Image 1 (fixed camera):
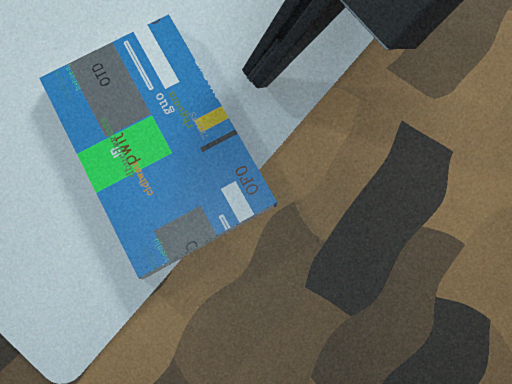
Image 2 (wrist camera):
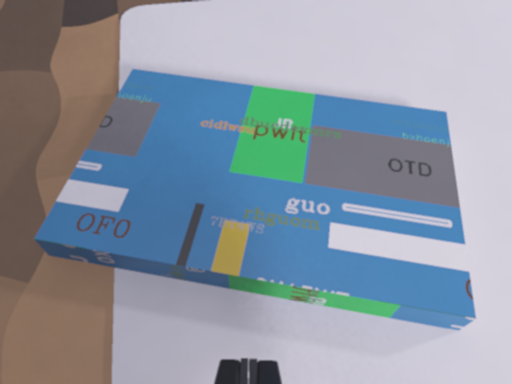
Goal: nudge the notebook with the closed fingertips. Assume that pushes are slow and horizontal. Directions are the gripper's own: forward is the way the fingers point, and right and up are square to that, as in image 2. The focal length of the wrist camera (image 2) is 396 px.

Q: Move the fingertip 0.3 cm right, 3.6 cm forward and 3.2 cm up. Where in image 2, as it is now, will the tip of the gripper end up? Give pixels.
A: [260, 232]

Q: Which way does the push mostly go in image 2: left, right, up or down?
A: up

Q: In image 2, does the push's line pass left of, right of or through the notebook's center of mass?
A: Through it

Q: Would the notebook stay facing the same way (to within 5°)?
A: Yes

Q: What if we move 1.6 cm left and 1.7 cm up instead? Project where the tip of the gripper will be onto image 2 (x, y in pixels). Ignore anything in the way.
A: [194, 323]

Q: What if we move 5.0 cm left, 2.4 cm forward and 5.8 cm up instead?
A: [100, 164]
